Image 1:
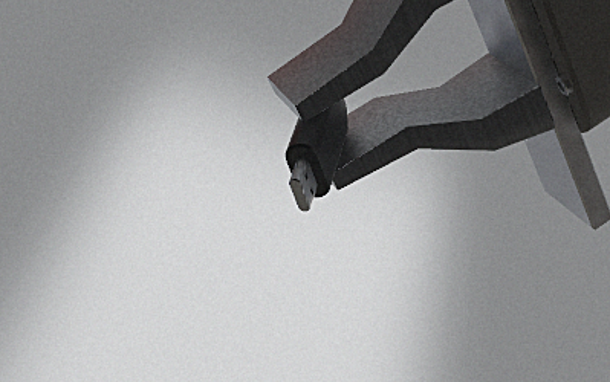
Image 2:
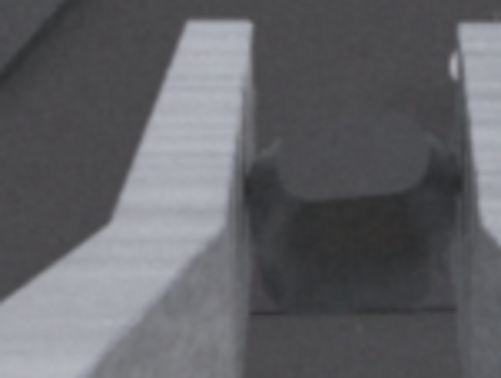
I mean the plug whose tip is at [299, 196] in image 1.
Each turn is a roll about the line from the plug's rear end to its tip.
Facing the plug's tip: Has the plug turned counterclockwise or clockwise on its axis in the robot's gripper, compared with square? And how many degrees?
6° clockwise
